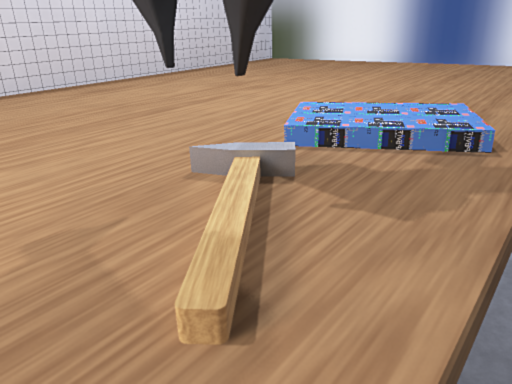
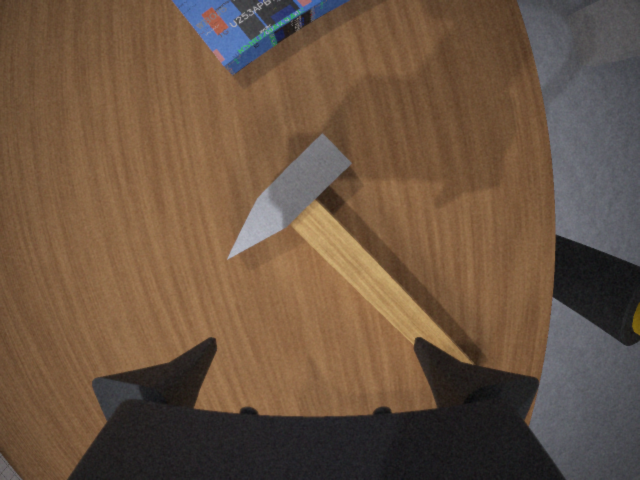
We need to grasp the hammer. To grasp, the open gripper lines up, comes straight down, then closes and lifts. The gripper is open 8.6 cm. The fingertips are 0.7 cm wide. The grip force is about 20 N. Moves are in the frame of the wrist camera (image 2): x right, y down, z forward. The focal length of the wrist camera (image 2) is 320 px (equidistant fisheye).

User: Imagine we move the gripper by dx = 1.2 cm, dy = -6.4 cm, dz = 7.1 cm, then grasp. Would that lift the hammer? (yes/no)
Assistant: no

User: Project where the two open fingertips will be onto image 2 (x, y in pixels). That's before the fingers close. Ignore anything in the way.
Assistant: (268, 209) and (402, 210)

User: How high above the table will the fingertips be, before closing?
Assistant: 1.2 cm

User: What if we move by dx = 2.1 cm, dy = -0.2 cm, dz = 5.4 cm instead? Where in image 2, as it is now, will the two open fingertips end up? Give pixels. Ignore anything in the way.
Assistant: (279, 313) and (422, 310)

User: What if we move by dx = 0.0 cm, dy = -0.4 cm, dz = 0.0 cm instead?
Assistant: (216, 335) and (414, 335)
